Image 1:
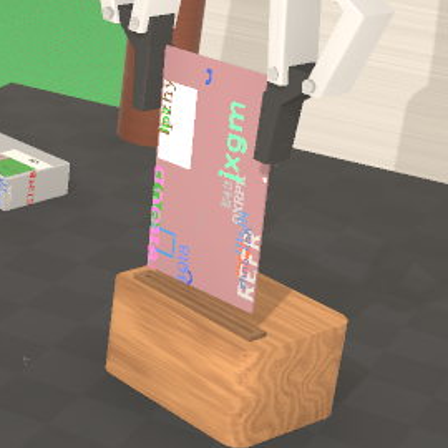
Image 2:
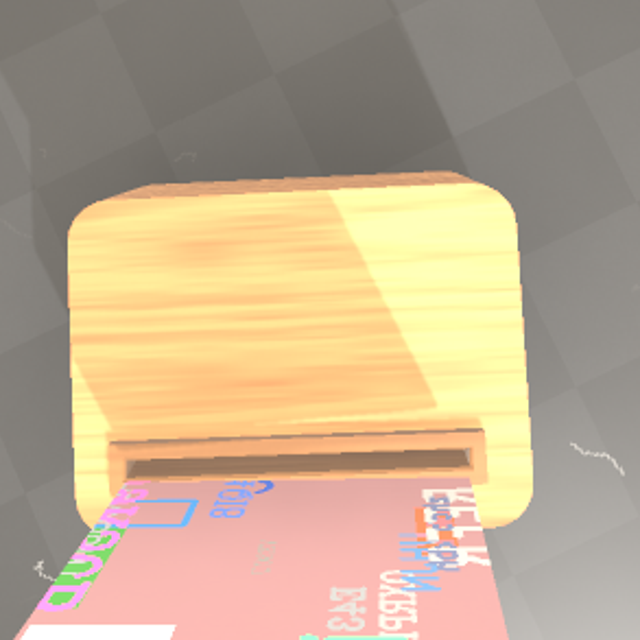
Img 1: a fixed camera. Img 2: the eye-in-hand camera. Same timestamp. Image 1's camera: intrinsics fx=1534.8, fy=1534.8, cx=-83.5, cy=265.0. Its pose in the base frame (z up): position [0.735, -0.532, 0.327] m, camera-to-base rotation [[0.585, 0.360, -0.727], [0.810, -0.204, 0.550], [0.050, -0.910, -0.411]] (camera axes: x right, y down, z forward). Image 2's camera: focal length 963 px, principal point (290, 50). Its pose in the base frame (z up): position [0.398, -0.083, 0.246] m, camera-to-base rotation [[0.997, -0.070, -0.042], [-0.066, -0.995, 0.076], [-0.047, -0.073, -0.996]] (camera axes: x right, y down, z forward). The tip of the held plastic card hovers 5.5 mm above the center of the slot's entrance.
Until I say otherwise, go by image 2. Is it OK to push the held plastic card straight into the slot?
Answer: Not yet. Swing the held plastic card's back end 2.8 degrees right, pivoting on its tip. Shift the held plastic card 0.8 mm toward the camera. Then push it straight in.
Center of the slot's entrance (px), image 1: (198, 301)
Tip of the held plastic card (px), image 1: (198, 288)
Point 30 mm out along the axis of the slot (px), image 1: (208, 227)
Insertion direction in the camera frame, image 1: [-0.05, 0.91, 0.41]
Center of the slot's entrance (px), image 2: (296, 464)
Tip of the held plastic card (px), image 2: (294, 482)
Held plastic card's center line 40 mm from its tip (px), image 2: (263, 612)
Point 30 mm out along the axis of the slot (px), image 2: (286, 545)
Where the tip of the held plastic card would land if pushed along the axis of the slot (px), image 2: (296, 469)
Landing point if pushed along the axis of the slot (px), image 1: (196, 302)
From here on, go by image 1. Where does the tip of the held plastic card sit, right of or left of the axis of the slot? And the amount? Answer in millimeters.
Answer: Left, 0.6 mm
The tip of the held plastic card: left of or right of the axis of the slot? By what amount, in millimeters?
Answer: Left, 0.6 mm
